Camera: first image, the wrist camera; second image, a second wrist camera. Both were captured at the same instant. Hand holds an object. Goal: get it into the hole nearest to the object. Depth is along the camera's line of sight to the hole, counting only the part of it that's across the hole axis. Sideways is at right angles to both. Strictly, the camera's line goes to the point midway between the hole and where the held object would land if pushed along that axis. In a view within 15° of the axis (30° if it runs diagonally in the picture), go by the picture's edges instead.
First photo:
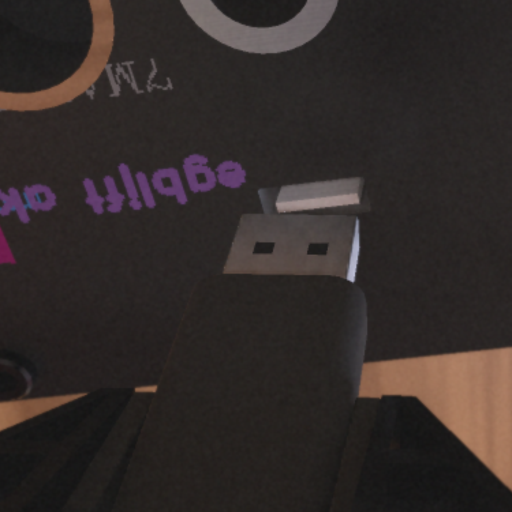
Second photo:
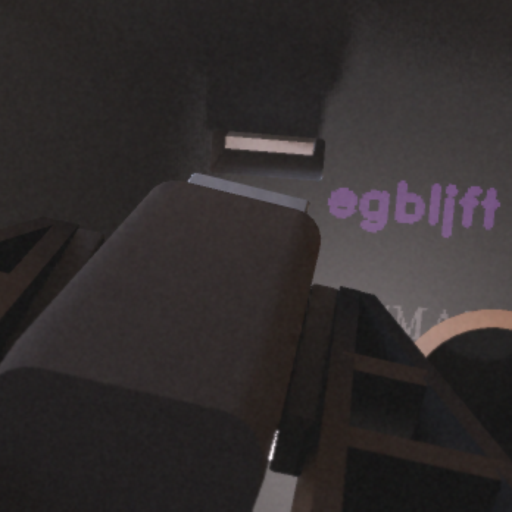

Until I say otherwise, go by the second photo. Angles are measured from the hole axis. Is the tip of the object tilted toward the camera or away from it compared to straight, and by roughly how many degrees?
Away from the camera, 4°
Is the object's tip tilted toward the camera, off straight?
No.
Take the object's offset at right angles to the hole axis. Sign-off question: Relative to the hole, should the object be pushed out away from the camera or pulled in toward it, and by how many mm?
In toward the camera, 2.5 mm
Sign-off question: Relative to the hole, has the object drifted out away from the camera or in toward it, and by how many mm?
Out away from the camera, 2.5 mm
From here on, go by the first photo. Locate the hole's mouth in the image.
(314, 200)
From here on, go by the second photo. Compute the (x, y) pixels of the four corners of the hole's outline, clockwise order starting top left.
(213, 129), (325, 139), (322, 181), (209, 172)
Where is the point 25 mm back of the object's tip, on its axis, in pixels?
(201, 295)
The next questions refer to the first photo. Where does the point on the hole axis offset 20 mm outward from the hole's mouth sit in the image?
(282, 312)
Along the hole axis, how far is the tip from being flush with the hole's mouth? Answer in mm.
9.7 mm
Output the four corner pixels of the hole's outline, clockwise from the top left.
(257, 189), (363, 176), (371, 211), (267, 223)
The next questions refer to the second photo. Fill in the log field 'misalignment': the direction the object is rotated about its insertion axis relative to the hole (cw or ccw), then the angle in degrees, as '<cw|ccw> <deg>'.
cw 10
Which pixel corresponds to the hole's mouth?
(267, 155)
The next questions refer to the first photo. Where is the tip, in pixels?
(301, 230)
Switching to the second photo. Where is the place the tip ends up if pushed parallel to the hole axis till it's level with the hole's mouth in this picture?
(259, 176)
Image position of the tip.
(246, 207)
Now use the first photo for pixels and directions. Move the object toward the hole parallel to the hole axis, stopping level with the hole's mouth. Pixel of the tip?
(316, 181)
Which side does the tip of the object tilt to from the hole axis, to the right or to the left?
left
